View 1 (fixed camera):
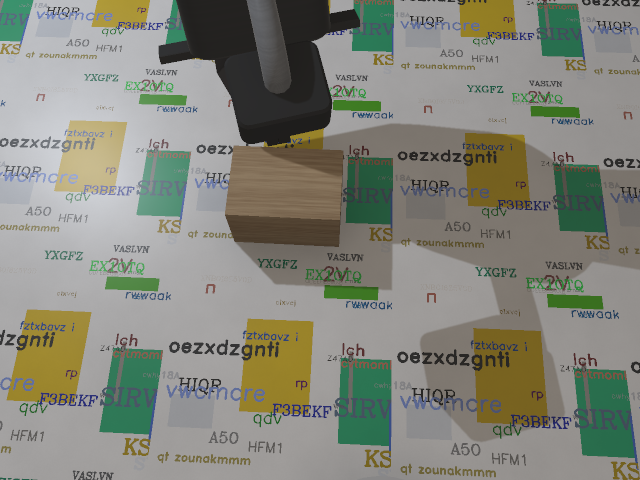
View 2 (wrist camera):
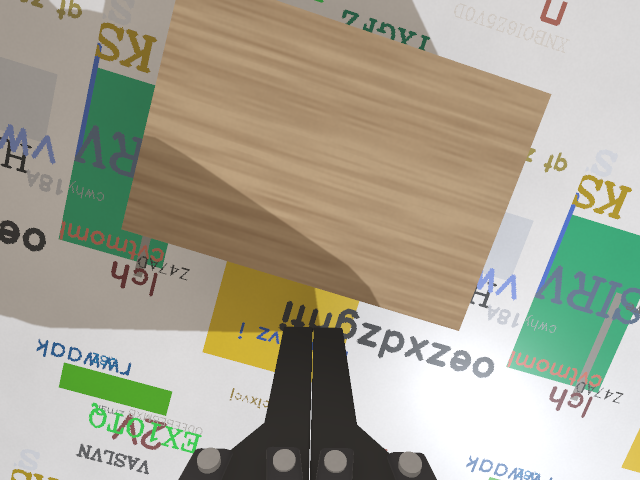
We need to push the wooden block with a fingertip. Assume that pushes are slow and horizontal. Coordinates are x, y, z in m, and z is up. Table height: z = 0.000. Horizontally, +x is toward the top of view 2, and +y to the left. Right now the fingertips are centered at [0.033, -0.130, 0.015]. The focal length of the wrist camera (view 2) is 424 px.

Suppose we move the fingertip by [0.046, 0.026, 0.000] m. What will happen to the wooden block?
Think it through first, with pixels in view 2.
The push goes from [312, 348] to [217, 193].
In view 2, it goes mostly up.
The center of mass is at [328, 163].
The push's line passes left of the center of mass.
Pushing up, left of the center of mass, turns it clockwise.
Answer: It slides, and turns clockwise by about 25° (seen from above).
